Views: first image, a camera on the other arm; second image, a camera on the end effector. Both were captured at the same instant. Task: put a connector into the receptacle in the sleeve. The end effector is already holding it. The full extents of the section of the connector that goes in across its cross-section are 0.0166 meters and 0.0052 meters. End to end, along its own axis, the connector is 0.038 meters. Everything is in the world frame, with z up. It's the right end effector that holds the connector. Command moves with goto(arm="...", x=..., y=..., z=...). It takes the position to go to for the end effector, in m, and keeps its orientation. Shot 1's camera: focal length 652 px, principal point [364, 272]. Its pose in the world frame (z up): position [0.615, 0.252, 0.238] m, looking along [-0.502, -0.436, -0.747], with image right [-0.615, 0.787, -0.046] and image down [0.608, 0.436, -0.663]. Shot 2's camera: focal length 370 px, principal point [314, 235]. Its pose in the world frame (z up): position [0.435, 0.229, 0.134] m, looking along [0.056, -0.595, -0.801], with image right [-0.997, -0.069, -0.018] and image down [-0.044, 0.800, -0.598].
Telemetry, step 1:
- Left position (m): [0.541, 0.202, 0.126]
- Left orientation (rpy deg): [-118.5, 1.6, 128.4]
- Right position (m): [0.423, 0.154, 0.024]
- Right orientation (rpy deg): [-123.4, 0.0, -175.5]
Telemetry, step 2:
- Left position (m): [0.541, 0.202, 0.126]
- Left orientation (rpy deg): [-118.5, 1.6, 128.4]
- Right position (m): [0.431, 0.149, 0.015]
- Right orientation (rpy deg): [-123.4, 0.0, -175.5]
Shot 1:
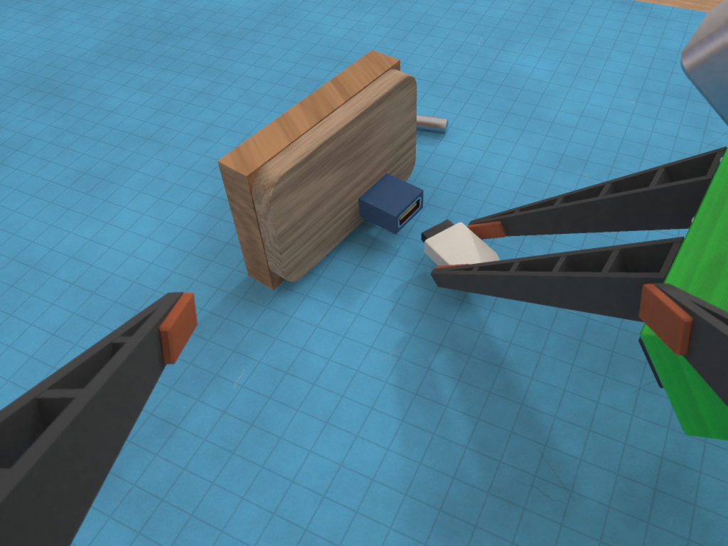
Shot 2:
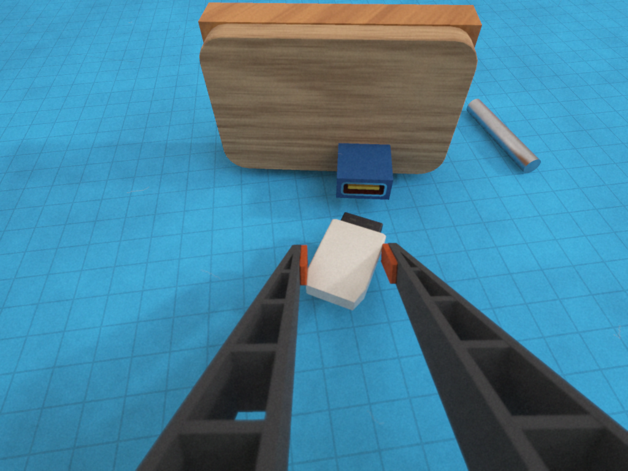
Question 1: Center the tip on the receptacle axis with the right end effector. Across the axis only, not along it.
goto(arm="right", x=0.431, y=0.149, z=0.018)
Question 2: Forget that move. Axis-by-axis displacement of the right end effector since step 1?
[0.008, -0.005, -0.009]
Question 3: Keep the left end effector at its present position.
goto(arm="left", x=0.541, y=0.202, z=0.126)
